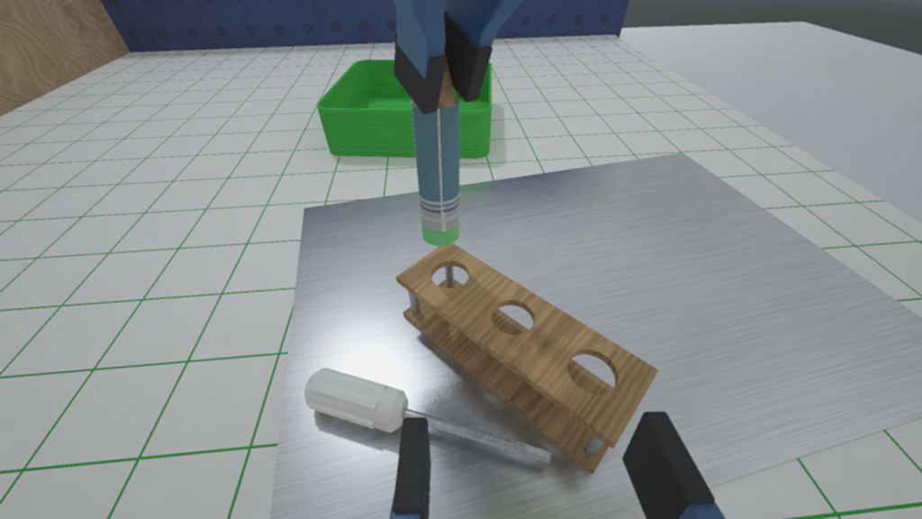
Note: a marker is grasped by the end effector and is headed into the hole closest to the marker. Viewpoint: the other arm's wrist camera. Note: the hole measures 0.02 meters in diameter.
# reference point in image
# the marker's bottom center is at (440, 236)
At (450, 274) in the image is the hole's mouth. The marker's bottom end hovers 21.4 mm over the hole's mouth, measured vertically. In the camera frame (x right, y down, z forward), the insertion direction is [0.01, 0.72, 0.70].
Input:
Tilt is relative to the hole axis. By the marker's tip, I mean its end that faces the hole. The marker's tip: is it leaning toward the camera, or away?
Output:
toward

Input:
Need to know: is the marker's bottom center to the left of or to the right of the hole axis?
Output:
left

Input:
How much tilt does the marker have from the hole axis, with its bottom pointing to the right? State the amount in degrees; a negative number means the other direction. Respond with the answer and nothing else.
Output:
-1.1

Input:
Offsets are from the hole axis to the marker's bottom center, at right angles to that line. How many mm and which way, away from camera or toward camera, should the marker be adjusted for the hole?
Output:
5.6 mm toward the camera.

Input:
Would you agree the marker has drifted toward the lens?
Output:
No

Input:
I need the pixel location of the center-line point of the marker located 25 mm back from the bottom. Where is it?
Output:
(439, 191)

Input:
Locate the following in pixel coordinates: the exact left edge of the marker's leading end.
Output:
(424, 236)

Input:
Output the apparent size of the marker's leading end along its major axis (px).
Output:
33

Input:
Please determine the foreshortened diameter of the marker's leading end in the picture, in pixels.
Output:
19

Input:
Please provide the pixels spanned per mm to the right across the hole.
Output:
1.9

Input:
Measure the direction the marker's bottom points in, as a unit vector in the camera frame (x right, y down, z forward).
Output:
[0.00, 0.76, 0.65]

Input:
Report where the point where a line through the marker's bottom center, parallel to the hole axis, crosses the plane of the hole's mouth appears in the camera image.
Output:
(442, 266)

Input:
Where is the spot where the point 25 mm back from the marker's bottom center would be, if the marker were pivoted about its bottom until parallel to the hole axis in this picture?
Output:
(438, 193)
